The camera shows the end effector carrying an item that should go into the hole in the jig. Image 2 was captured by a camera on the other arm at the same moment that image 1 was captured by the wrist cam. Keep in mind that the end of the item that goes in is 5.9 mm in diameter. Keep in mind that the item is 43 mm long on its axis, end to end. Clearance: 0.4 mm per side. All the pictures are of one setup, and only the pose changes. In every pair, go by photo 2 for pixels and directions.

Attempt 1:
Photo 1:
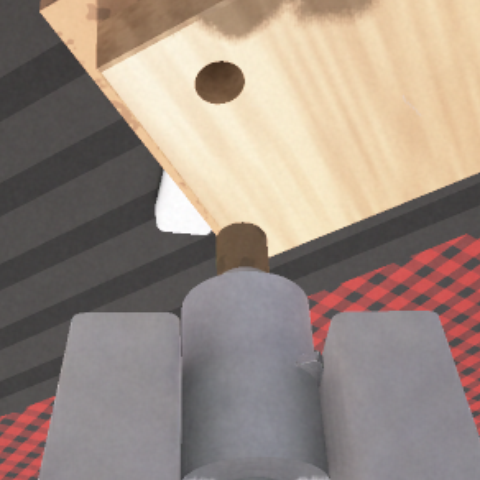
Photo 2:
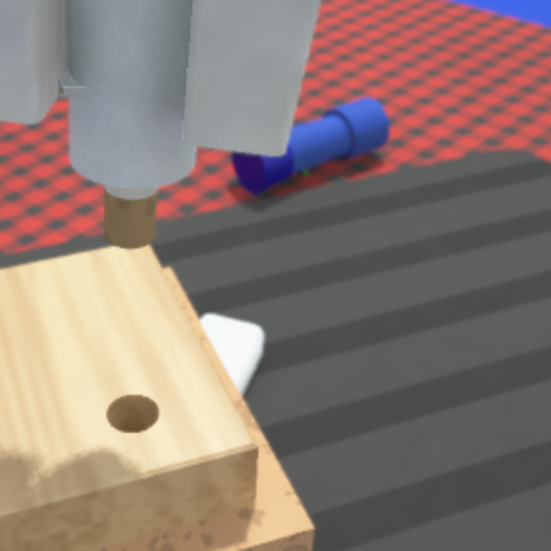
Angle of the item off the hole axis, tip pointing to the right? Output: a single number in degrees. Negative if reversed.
-5
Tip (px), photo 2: [129, 235]
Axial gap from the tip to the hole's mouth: 24 mm

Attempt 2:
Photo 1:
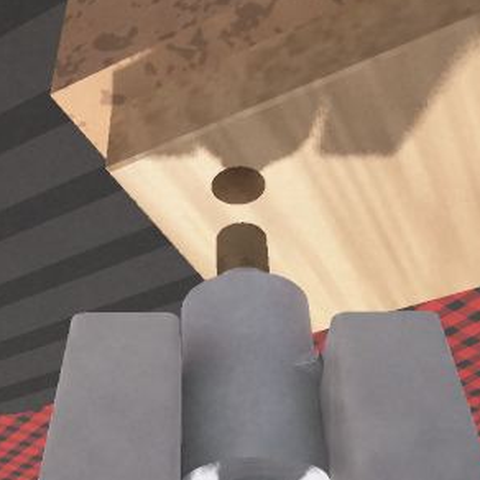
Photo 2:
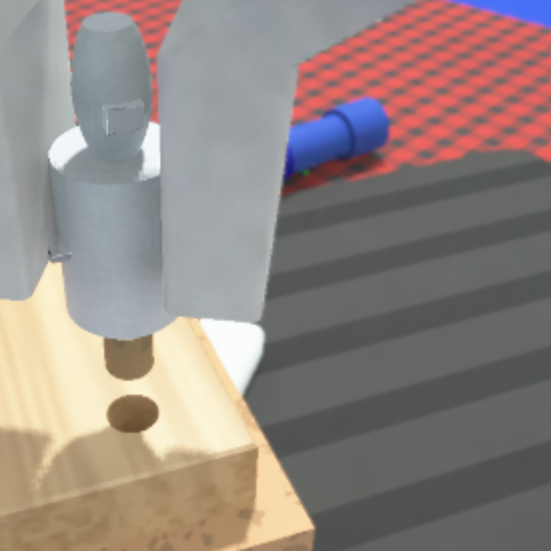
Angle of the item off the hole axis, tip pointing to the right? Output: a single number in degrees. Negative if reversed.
0
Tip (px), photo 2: [129, 364]
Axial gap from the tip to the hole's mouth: 8 mm

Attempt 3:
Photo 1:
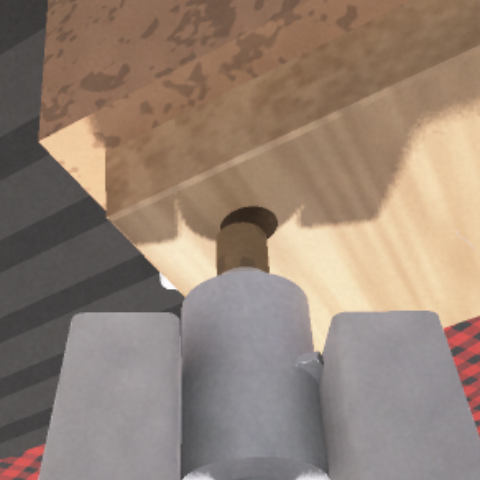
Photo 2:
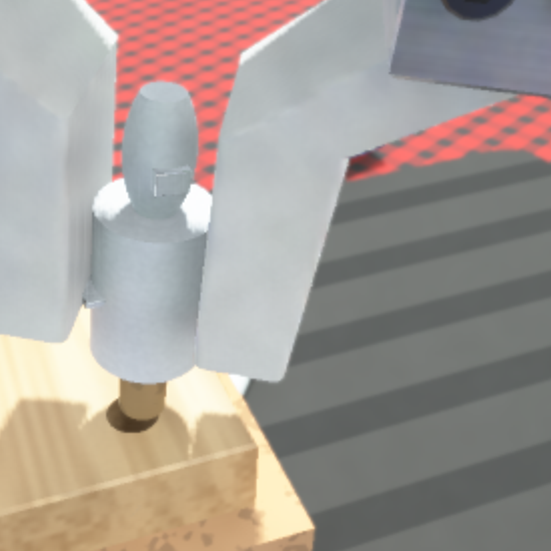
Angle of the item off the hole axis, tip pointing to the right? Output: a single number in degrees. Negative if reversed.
-5
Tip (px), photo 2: [141, 403]
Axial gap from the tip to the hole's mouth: 1 mm

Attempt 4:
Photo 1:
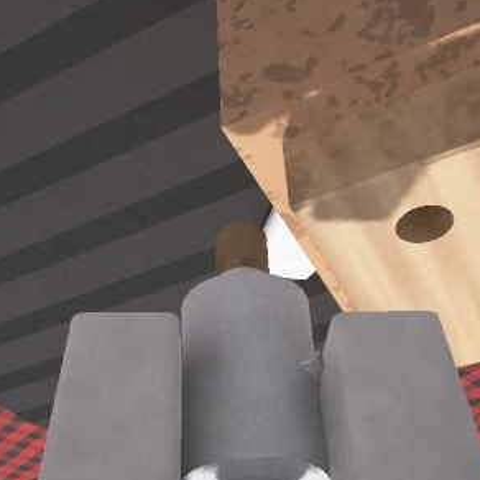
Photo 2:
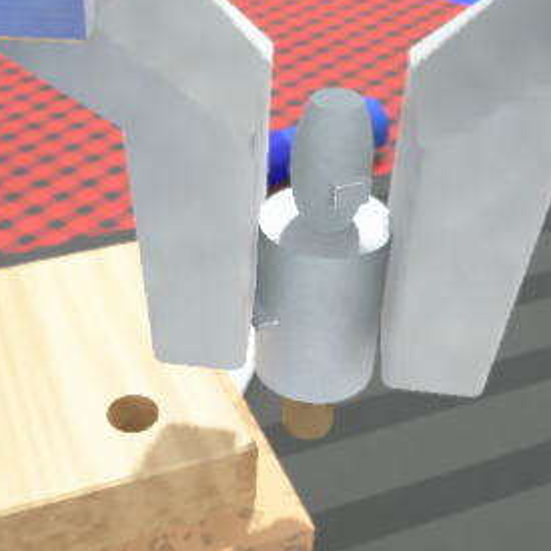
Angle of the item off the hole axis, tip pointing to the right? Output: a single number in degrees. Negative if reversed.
0
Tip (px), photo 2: [306, 421]
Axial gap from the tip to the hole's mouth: 2 mm
